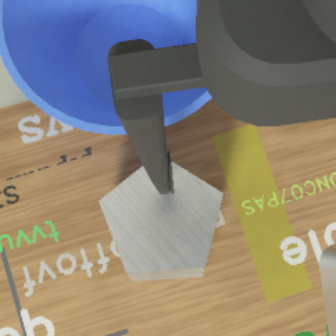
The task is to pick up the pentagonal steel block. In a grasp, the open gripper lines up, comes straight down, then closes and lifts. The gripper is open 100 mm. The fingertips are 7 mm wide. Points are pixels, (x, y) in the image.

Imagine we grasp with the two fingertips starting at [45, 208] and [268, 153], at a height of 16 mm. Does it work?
No.
